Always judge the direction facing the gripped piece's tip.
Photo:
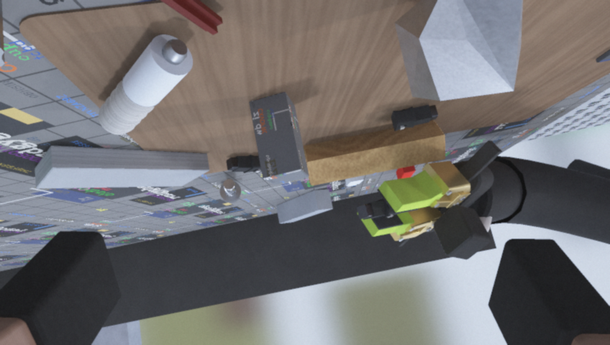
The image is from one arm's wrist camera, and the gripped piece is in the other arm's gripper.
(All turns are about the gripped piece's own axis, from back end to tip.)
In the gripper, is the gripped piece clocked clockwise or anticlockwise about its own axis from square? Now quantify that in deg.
clockwise, 26°
